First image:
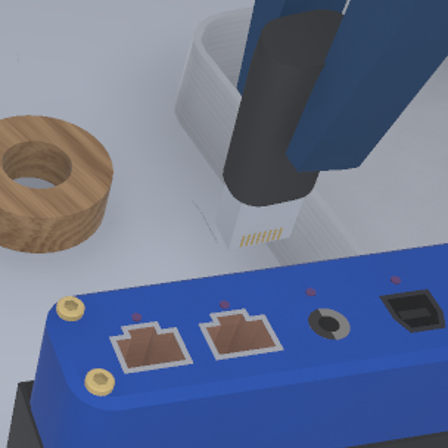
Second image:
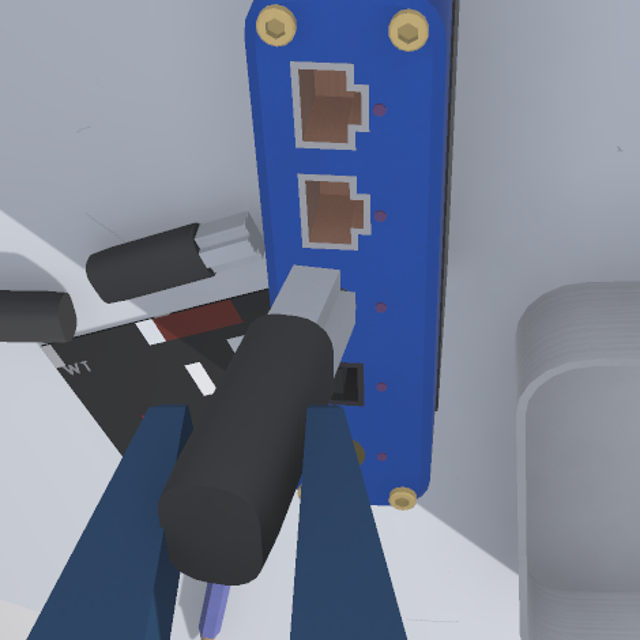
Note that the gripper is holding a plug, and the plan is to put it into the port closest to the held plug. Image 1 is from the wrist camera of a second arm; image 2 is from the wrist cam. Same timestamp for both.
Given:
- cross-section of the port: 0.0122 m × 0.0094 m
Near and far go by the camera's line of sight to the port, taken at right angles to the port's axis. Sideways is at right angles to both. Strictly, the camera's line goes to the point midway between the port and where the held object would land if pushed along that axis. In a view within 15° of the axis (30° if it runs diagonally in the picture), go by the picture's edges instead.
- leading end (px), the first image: (251, 230)
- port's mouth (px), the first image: (240, 337)
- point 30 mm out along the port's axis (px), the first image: (282, 236)
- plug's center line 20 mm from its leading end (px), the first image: (273, 161)
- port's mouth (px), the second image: (328, 212)
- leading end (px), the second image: (318, 302)
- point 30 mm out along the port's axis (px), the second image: (303, 328)
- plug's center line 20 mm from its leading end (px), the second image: (281, 382)
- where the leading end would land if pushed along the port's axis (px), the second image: (341, 187)
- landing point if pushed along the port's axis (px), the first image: (213, 331)
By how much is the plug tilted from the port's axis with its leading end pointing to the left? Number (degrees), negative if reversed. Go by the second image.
-7
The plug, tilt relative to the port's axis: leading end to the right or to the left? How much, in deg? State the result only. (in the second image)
7 degrees right
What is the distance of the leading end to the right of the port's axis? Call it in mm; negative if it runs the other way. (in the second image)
1.2
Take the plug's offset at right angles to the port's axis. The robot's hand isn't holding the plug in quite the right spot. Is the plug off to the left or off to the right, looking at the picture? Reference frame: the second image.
It's off to the right.
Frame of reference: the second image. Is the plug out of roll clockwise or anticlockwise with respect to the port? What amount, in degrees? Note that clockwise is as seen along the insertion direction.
0 degrees
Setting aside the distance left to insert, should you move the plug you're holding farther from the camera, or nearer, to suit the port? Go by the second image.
Farther
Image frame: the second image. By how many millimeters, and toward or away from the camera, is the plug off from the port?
5.4 mm toward the camera.
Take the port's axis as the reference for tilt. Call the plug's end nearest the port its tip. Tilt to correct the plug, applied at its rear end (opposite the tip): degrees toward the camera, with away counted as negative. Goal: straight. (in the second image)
-6°
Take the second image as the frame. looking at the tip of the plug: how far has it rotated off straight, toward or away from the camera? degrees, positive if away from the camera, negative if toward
+6°
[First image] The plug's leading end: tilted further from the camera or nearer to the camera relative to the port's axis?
further
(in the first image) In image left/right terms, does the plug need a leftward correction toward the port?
No
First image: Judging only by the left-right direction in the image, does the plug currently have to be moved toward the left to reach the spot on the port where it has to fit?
No
